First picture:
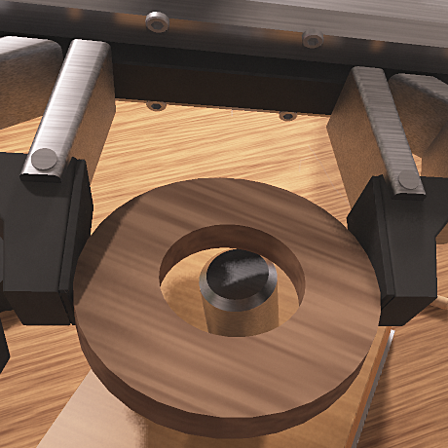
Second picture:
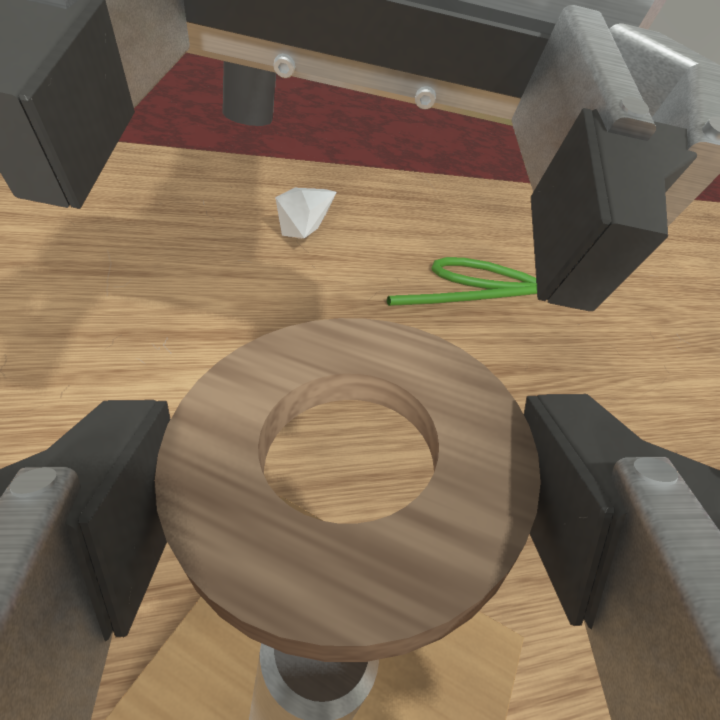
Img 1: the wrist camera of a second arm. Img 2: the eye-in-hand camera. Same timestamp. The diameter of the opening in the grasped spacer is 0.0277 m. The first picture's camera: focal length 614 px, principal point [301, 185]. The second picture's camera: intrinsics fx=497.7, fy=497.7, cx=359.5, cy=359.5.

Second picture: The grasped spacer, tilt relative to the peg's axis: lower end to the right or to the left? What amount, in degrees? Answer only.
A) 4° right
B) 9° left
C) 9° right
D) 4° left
C
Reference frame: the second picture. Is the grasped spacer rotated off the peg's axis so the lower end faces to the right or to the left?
Right
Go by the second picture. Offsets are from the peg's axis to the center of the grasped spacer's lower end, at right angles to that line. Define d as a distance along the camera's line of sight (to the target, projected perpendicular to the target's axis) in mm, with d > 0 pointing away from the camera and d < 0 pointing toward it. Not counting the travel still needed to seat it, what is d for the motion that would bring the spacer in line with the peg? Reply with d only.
-20.1
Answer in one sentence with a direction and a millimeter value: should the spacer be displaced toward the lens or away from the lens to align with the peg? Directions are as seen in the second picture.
It should be displaced 20.1 mm toward the lens.
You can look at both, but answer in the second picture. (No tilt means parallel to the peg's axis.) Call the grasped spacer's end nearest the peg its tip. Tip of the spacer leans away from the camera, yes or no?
Yes
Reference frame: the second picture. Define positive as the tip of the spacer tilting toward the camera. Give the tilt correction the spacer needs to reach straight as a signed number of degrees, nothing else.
7
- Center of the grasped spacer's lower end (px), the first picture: [229, 299]
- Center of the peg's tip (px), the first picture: [237, 273]
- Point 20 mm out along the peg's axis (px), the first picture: [231, 219]
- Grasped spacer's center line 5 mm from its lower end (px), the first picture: [232, 282]
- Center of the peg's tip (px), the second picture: [322, 645]
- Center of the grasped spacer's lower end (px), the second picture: [349, 464]
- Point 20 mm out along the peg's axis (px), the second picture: [343, 589]
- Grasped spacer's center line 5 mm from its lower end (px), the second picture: [348, 446]
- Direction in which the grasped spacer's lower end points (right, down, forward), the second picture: [-0.01, 0.70, 0.71]
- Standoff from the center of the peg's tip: 19.5 mm
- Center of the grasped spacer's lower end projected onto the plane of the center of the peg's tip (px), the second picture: [331, 527]
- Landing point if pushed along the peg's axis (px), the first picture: [236, 349]
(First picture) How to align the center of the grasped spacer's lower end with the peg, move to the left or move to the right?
Right
